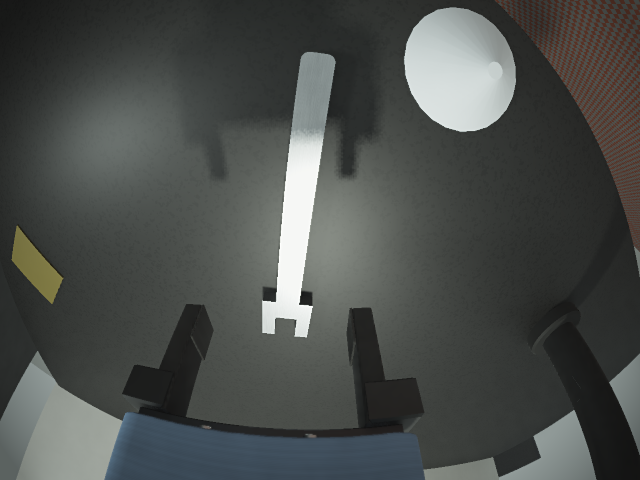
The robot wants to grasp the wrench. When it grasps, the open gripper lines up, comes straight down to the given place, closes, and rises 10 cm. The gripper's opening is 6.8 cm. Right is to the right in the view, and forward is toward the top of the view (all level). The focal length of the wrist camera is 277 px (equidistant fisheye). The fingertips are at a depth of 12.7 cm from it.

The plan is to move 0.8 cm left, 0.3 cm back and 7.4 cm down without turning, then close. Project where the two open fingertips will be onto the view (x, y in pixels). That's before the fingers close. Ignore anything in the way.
[230, 241] and [326, 241]

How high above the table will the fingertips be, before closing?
0.8 cm

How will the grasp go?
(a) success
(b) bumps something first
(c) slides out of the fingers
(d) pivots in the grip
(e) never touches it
a

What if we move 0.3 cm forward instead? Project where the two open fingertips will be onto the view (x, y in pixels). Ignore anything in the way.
[207, 314] and [348, 317]

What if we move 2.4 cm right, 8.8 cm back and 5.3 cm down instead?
[281, 341] and [363, 340]

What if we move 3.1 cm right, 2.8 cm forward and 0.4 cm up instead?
[259, 282] and [425, 280]

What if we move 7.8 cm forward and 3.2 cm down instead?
[197, 141] and [349, 135]

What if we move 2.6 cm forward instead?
[194, 278] and [351, 280]

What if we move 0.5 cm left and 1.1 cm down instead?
[206, 301] and [336, 304]

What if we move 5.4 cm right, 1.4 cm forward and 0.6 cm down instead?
[317, 291] and [454, 286]

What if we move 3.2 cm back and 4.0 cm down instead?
[237, 305] and [339, 307]
